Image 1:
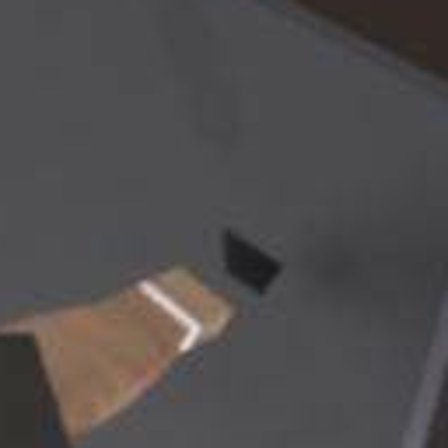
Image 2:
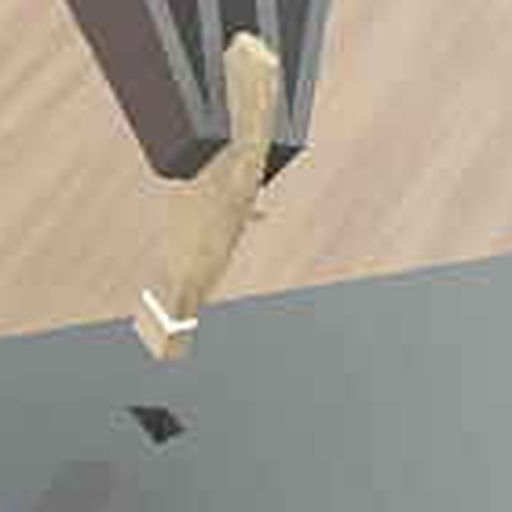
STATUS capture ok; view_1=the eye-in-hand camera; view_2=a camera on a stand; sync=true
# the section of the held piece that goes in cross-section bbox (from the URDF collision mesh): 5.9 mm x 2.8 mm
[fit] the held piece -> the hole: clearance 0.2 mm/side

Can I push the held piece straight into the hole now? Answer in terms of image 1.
Not yet. Tilt the held piece's back end 9° up in the image and 9° toward the camera, pivoting on its tip. Turn it 4° counterclockwise, as seen from its back end. Move the held piece 2 mm up in the image and 1 mm away from the camera. Then guide it straight in.
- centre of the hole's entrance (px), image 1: x=247, y=265
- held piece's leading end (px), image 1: x=206, y=303
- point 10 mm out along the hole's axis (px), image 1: x=144, y=290
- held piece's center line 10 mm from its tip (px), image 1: x=92, y=356
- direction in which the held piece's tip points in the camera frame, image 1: [0.82, -0.36, 0.44]
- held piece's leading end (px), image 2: x=160, y=346
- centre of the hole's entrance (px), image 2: x=158, y=422
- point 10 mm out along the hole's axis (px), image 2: x=168, y=318
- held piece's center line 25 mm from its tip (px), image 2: x=247, y=80
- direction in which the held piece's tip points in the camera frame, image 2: [-0.23, 0.87, 0.44]
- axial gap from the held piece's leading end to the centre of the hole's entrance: 6 mm
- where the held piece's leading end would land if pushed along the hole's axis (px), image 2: x=155, y=407
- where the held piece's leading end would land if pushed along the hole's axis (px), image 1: x=267, y=287
